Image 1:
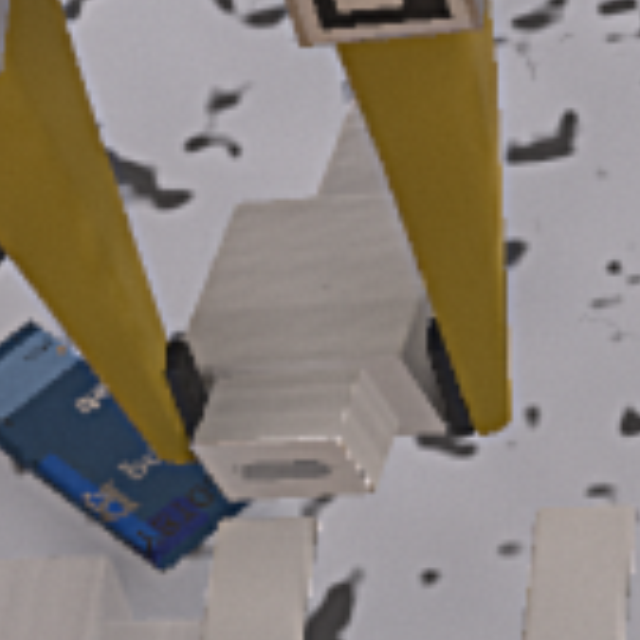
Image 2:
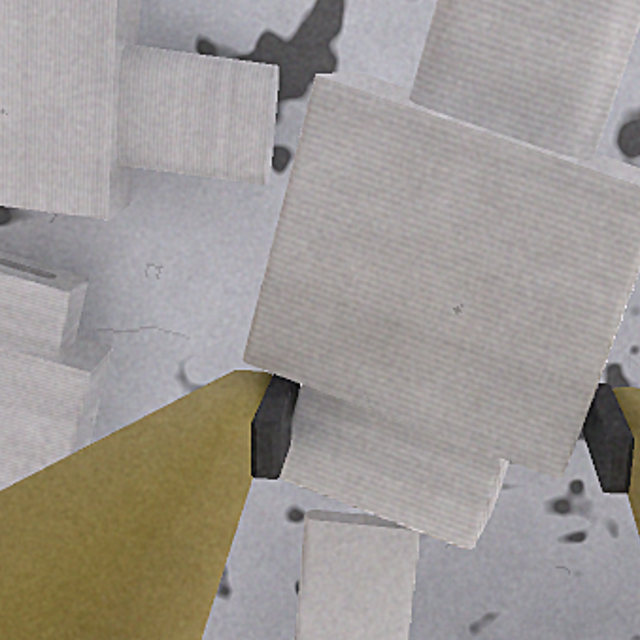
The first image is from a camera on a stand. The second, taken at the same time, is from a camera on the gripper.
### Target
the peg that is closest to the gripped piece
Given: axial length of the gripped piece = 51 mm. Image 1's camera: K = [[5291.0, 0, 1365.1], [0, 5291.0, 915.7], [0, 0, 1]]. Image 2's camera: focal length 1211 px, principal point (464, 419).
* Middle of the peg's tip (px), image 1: (268, 525)
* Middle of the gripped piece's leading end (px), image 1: (282, 470)
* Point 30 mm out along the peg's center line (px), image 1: (301, 305)
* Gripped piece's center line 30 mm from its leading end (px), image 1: (363, 252)
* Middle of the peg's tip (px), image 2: (363, 519)
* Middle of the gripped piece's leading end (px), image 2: (386, 496)
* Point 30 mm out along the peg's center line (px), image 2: (396, 189)
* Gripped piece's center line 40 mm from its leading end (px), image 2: (531, 34)
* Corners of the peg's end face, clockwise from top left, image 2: (307, 508), (420, 520), (420, 530), (304, 519)
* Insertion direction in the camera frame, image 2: [-0.12, 0.93, 0.34]
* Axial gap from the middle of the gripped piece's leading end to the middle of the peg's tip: 4.1 mm
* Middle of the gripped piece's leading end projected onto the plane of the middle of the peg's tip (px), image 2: (381, 539)
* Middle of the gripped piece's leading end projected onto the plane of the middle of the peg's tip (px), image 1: (277, 502)

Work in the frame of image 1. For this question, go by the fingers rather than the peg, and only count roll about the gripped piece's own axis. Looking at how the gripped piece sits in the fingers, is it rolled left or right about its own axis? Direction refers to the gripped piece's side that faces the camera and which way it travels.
Left

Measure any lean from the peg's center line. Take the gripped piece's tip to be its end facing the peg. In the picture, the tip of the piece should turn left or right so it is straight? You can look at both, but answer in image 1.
right

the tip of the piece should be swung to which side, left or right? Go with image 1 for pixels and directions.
right

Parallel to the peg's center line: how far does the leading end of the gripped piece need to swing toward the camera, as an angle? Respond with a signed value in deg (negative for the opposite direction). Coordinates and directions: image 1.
3.6

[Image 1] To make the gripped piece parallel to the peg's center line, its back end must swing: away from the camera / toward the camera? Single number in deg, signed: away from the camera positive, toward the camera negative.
3.6

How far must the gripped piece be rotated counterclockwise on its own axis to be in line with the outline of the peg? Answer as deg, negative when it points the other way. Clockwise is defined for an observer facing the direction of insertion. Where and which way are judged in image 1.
13.7

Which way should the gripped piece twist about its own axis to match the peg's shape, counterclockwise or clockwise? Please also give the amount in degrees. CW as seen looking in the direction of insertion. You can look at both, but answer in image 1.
Counterclockwise, 13.7°

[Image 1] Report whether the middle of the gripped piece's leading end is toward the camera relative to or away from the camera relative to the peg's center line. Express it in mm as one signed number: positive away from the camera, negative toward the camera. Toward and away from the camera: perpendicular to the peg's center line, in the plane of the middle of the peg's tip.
-4.1
